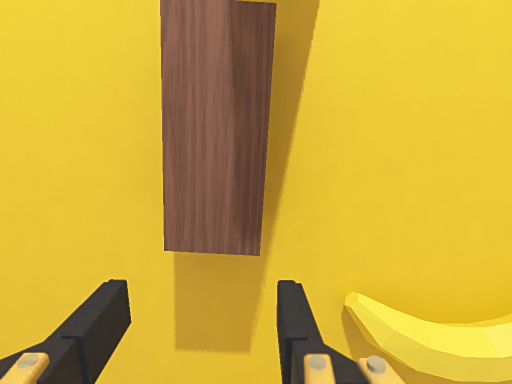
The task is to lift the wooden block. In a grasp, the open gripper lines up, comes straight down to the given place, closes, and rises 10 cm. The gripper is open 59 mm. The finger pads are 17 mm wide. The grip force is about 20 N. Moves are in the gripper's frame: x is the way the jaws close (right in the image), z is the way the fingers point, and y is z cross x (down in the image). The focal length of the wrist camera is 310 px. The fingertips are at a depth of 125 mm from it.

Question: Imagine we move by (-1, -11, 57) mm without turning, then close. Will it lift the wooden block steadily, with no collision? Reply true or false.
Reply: true
